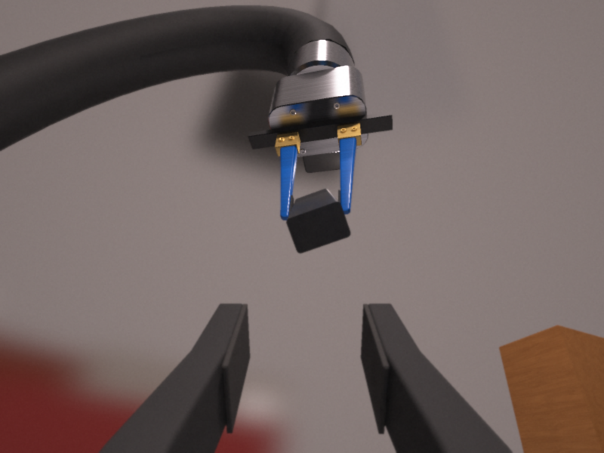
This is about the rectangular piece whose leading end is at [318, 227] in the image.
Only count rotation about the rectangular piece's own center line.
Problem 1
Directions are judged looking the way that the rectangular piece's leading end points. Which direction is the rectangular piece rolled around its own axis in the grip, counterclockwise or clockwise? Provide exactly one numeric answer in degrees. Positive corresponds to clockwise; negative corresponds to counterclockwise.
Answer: 13
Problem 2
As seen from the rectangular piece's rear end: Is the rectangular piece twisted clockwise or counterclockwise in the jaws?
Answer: Clockwise
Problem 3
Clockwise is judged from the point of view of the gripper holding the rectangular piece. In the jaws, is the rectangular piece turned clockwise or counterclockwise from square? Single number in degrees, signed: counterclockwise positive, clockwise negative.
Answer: -13
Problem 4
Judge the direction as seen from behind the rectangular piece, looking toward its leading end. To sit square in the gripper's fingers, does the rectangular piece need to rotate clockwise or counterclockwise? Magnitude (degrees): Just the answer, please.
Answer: Counterclockwise, 13°
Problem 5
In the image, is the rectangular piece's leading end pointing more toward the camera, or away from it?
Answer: Toward
